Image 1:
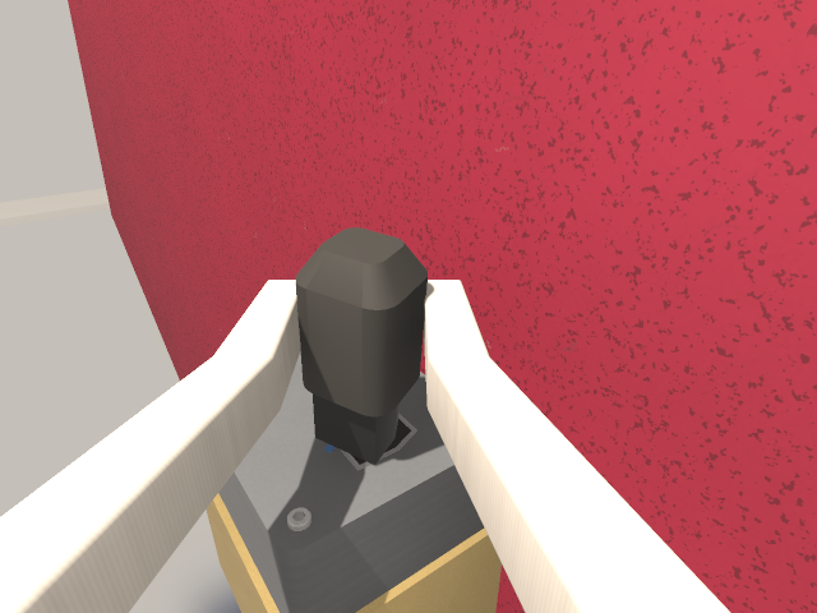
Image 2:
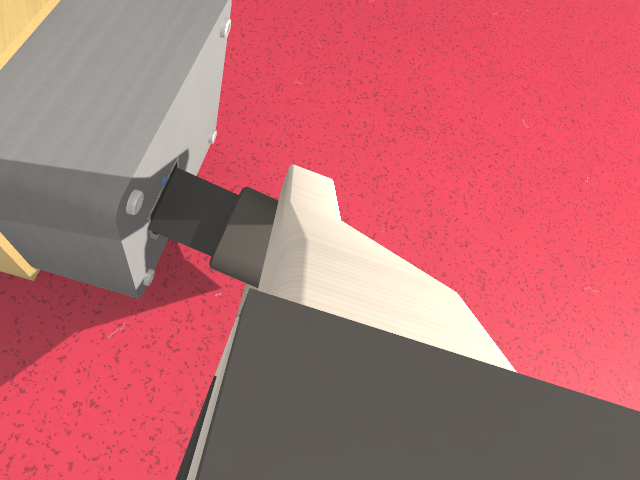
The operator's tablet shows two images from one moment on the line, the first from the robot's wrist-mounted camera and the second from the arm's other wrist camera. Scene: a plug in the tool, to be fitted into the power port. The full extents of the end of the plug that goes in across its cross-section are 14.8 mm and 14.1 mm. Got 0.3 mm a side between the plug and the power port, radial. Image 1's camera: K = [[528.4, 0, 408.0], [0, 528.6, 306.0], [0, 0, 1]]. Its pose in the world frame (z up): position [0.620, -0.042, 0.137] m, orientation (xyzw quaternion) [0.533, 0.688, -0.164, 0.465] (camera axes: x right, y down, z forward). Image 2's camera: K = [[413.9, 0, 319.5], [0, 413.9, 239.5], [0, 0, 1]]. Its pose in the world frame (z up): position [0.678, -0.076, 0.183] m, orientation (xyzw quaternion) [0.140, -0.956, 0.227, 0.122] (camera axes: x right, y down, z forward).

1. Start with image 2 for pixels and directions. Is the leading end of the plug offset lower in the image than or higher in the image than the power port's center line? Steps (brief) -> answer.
Tip at (169, 200), power port at (165, 203)
Gap along the axis ≈ 1.1 mm
Pushed straight in, it lands at (164, 198)
Its miss has a component of 3.7 px toward the top of the picture
Scale that way ≈ 4.27 px/mm
Offset = 3.7 / 4.27 = 0.9 mm
Answer: higher

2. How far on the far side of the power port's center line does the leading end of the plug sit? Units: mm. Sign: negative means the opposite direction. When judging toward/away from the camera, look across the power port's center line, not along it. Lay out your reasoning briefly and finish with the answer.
Image 2: tip at (169, 200), power port at (165, 203)
Image 1: tip at (362, 430), power port at (370, 430)
Let g be the gap along the axis, d the offset away from image 2's camera, and s the offset downward in image 2
s ≈ -0.9 mm
In image 2 it looks 0.7 mm out along the axis: 0.98 g + 0.19 d = 0.7
In image 1 it looks -1.8 mm across the axis (right is positive): 0.55 d + 0.84 s = -1.8
Solving: g = 1.1 mm, d = -1.9 mm
Answer: -1.9

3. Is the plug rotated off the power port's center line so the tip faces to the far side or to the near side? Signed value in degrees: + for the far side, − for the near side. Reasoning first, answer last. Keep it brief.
If it were straight, the plug would be seen about 79° from end-on
It's seen about 76° from end-on
Its back end leans 79 - 76 = 3° to the near side, so its tip points to the far side
Answer: 3

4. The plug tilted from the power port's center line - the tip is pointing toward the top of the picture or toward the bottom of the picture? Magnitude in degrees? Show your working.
Tip at (169, 200)
20 mm back along its center line: (249, 235)
If it were straight, that would be at (251, 228)
The difference has a component of 7.1 px toward the bottom of the picture
At about 4.18 px/mm, that's 7.1 / 4.18 = 1.7 mm
Its back end leans asin(1.7 / 20) = 5° that way, so its tip points toward the top of the picture
Answer: up, 5 deg

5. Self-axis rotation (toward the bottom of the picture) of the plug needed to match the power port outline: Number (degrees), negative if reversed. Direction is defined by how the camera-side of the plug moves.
-27

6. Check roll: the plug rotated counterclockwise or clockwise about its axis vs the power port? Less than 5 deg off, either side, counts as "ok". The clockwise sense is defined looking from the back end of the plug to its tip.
counterclockwise
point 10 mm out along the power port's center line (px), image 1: (368, 393)
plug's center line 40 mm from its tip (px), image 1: (363, 269)
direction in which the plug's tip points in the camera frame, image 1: [-0.05, 0.84, 0.54]
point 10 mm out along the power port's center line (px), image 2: (206, 217)
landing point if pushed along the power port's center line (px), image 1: (362, 434)
